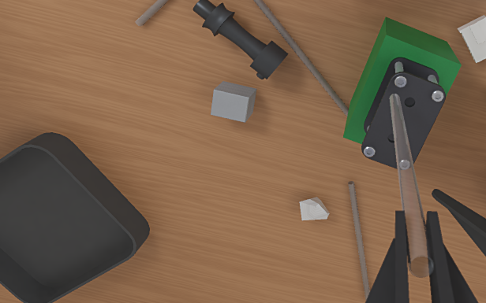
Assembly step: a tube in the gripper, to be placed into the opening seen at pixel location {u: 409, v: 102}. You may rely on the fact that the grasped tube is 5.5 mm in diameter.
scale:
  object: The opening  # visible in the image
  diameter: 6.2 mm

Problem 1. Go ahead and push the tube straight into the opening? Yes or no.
No. Swing the tube's back end 6 degrees further from the camera, pivoting on its leading end. Move the tube 0.82 cm to the right and 0.78 cm further from the camera. Then guide it straight in.

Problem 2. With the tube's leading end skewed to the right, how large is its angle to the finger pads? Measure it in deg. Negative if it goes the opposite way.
-2
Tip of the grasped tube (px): x=394, y=98
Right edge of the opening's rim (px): x=415, y=101
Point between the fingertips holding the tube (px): x=415, y=218
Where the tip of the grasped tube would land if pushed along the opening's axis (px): x=394, y=91
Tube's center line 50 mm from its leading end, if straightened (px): x=397, y=141
